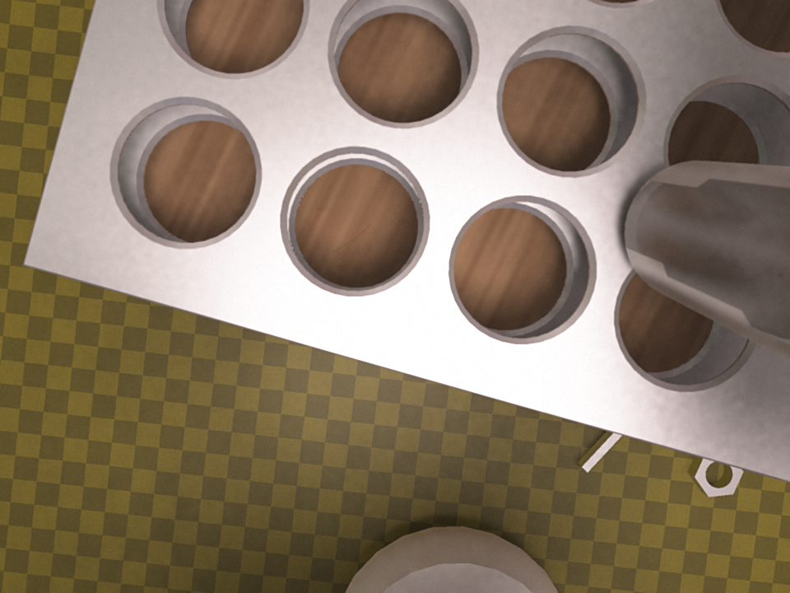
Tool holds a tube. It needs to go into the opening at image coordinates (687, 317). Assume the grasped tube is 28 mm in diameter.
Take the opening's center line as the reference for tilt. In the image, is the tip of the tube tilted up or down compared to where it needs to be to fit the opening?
up
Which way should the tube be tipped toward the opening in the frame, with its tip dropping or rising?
dropping
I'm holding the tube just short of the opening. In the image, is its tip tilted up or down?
Up
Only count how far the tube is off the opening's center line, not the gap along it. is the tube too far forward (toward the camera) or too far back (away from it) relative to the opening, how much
too far forward, 2.5 mm
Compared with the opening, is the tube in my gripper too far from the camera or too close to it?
It's too close to the camera.
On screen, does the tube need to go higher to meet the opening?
No
